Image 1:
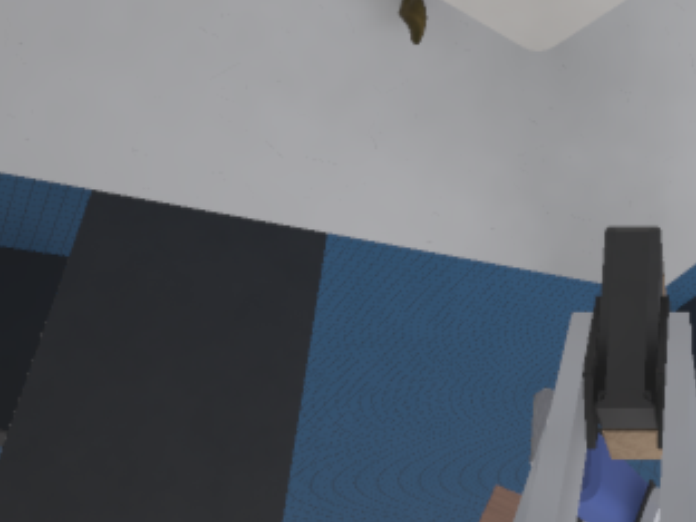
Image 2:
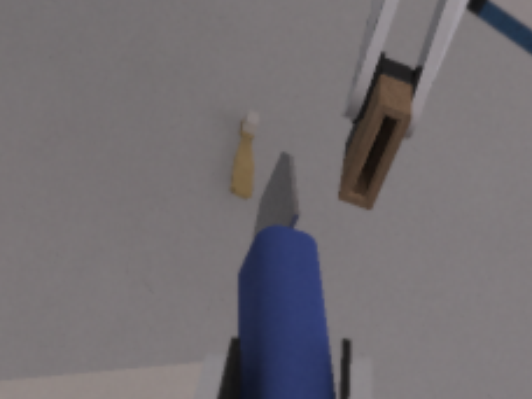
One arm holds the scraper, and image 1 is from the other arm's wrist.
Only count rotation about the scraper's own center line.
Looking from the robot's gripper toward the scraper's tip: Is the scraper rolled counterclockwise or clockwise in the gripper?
clockwise

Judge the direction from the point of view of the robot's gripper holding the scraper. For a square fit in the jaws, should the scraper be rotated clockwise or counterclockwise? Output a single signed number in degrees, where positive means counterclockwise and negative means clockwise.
22
